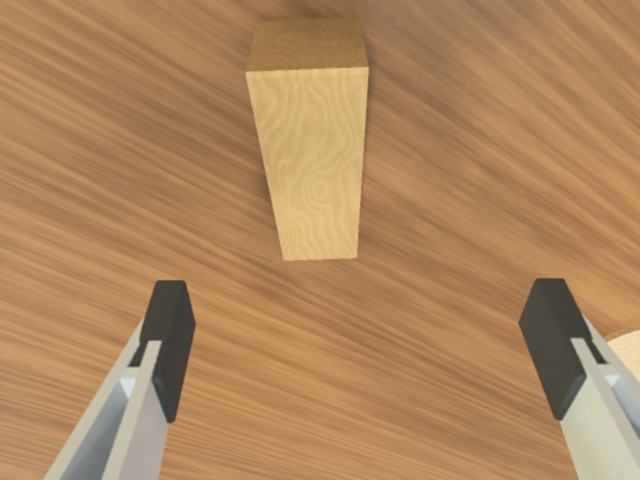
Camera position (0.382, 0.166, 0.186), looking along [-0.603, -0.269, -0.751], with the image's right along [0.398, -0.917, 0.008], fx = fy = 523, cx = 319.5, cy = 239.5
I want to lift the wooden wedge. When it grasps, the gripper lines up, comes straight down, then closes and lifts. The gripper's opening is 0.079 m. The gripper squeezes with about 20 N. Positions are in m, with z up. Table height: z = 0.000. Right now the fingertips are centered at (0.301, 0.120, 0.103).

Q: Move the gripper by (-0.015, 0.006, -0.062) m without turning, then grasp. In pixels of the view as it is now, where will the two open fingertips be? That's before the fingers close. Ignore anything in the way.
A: (195, 188) and (428, 187)

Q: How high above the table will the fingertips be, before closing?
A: 0.041 m

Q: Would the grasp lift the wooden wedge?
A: No

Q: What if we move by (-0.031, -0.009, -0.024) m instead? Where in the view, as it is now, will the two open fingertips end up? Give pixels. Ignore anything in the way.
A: (210, 314) and (463, 312)

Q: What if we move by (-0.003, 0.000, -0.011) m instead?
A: (197, 275) and (505, 274)

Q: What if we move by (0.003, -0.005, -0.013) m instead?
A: (224, 263) and (535, 262)

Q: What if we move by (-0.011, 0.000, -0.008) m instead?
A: (187, 307) and (490, 305)
